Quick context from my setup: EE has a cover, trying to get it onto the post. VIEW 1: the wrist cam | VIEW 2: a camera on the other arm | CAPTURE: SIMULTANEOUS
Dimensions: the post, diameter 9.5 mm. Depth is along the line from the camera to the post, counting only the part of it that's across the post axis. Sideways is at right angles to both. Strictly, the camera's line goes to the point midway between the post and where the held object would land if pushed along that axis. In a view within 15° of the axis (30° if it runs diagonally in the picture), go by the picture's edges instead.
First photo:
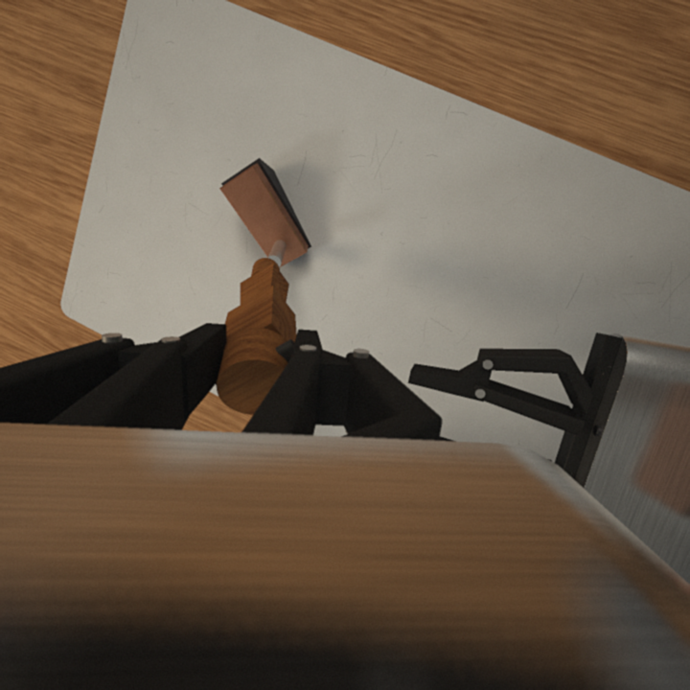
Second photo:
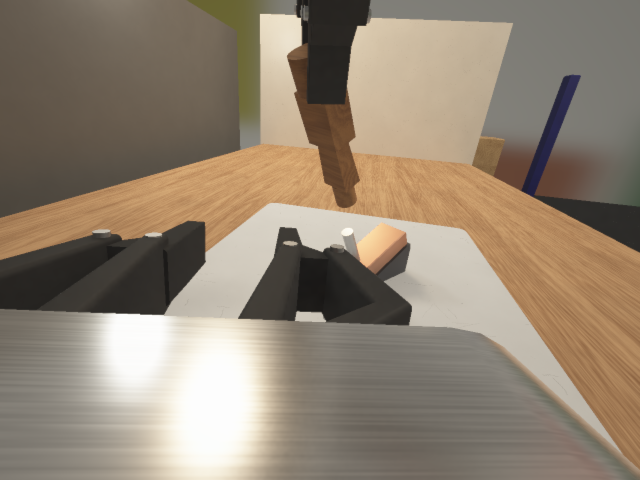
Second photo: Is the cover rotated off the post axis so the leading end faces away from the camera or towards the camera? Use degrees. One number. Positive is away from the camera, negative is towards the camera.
7
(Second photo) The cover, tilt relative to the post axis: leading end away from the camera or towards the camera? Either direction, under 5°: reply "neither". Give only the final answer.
away
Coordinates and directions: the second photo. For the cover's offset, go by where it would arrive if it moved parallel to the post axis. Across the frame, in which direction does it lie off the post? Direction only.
right
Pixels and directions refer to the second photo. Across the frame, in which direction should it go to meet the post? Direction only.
left
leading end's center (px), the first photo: [266, 270]
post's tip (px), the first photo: [273, 262]
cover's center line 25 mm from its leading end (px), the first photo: [264, 288]
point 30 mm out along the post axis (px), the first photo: [266, 280]
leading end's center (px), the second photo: [346, 201]
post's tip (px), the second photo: [347, 231]
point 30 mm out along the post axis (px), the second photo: [339, 202]
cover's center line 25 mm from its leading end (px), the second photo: [340, 174]
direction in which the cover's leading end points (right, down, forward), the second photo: [0.26, 0.64, 0.72]
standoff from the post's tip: 29 mm
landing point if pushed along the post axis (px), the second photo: [353, 229]
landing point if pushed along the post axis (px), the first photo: [273, 253]
